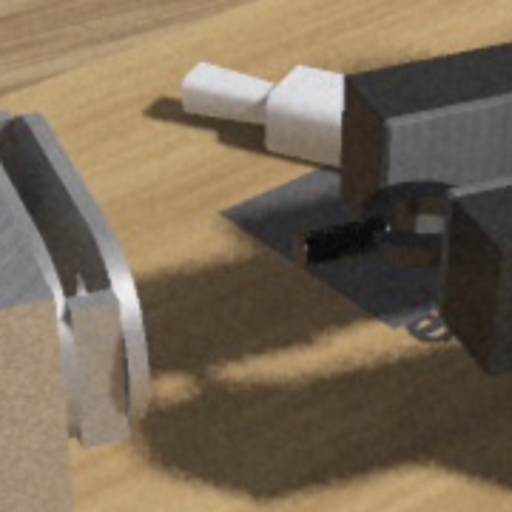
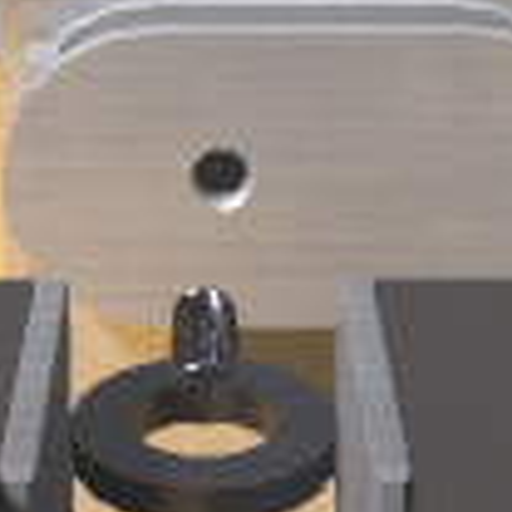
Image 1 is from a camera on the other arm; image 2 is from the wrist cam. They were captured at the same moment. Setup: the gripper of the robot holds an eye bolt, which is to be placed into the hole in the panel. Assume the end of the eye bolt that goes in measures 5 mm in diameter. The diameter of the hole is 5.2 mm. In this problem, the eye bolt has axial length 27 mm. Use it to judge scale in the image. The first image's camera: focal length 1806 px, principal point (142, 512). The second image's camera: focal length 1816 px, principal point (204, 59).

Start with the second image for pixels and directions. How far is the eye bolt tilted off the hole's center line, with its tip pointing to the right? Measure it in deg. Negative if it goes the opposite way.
0
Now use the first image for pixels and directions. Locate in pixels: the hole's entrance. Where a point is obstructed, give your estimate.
(100, 288)
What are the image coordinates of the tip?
(298, 251)
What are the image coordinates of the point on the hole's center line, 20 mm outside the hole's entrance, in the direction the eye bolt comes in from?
(242, 256)
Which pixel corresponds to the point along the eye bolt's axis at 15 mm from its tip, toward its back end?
(400, 228)
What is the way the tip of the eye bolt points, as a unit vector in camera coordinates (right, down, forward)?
[-0.95, 0.24, -0.21]
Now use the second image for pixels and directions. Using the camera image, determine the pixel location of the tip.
(204, 315)
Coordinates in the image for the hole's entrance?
(221, 178)
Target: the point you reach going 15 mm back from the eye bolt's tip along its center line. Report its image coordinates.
(204, 412)
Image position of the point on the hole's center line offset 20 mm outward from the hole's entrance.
(223, 271)
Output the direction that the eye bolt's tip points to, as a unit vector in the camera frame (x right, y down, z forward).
[0.00, -0.31, 0.95]
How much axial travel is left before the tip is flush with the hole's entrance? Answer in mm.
27.5 mm
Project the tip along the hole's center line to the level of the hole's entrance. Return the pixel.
(204, 180)
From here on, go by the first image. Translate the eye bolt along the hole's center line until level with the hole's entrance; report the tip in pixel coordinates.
(104, 295)
